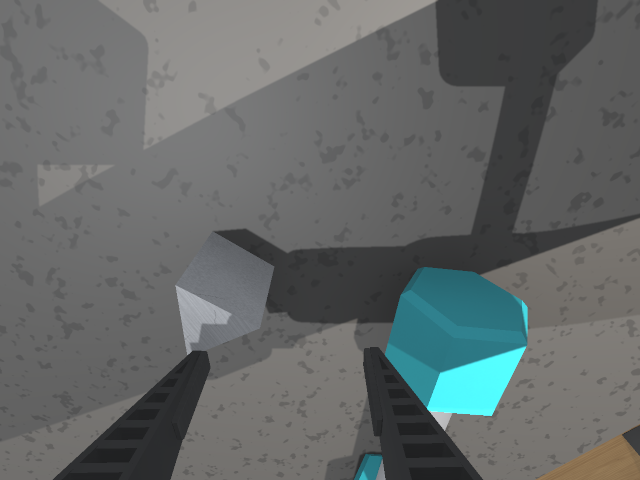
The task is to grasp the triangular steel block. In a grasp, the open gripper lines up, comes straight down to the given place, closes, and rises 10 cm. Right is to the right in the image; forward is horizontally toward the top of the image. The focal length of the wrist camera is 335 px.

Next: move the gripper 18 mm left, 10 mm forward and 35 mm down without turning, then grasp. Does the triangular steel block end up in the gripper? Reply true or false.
true
